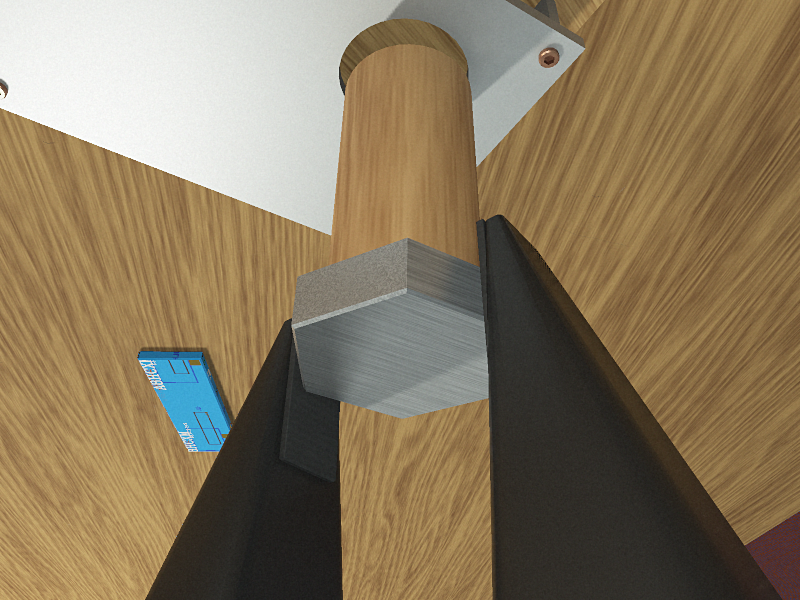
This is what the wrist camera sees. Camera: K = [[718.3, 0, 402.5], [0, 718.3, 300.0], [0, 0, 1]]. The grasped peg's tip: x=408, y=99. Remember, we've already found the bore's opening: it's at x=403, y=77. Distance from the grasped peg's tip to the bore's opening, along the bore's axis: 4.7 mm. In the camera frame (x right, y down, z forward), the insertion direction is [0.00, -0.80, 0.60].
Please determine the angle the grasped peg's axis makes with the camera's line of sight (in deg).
38°

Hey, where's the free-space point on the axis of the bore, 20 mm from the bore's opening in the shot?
x=403, y=138

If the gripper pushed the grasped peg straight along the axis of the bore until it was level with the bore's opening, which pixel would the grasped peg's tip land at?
x=408, y=86

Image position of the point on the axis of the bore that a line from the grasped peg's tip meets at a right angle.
x=403, y=91

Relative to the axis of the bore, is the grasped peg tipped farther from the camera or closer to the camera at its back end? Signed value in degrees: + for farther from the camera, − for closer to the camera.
0

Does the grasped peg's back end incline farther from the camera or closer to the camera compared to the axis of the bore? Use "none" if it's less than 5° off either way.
none

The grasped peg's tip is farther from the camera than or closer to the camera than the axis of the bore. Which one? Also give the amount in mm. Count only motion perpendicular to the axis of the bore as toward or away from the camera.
Farther, 2.3 mm

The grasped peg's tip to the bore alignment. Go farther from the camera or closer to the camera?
Closer

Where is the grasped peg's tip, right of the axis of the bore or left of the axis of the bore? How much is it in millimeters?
Right, 1.0 mm

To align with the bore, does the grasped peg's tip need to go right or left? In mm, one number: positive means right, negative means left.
-1.0
